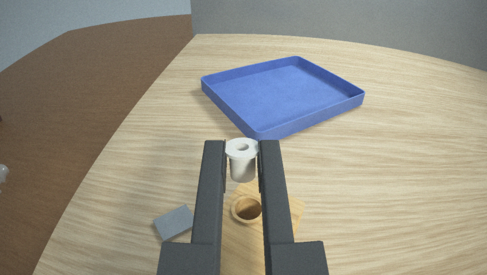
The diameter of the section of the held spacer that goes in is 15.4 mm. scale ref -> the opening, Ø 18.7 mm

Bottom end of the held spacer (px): [242, 174]
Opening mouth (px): [248, 208]
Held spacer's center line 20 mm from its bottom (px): [241, 147]
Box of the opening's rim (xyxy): [234, 197, 261, 219]
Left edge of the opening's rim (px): [234, 208]
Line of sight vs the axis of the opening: 34 deg
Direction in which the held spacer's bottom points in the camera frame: [0.03, 0.87, 0.49]
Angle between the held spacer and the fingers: 101 deg
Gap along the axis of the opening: 31 mm
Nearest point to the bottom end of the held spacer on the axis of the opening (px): [248, 179]
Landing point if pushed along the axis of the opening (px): [243, 204]

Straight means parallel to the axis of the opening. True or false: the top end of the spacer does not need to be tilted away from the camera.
True

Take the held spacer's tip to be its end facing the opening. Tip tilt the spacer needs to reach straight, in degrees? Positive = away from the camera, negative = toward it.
+9°

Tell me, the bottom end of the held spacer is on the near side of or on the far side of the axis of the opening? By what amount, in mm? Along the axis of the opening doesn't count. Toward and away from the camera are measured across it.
Far side, 4 mm

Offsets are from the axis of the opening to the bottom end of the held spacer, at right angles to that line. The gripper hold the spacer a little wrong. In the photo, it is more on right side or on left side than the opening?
Left side

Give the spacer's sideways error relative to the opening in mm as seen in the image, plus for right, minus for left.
-4 mm
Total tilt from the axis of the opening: 9 deg
